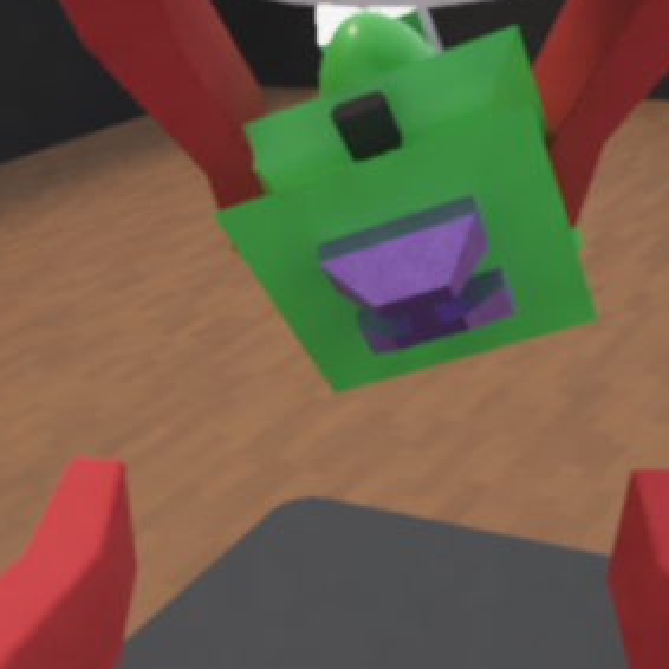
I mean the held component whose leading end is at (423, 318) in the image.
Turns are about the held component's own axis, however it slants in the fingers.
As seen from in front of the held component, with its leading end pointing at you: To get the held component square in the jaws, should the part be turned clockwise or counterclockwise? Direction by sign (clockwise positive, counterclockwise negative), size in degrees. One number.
19
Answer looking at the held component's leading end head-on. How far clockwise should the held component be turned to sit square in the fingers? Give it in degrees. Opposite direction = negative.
19
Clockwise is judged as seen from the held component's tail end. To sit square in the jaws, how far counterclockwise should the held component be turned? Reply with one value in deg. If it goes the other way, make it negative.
19
